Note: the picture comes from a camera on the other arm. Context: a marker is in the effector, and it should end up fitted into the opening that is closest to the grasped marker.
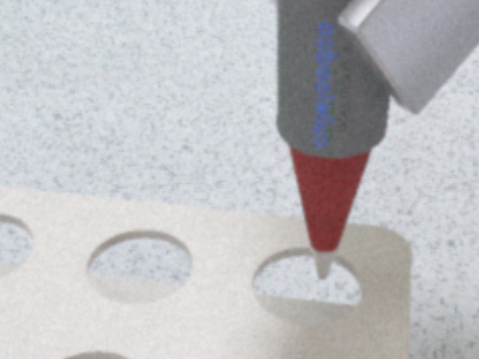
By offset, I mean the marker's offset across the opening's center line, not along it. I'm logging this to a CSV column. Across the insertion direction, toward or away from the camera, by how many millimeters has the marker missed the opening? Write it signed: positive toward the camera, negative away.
-2.2
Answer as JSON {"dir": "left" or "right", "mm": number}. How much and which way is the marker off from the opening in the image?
{"dir": "right", "mm": 2.8}
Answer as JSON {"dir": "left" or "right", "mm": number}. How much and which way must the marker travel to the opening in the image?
{"dir": "left", "mm": 2.8}
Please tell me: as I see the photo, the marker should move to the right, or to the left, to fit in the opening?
To the left
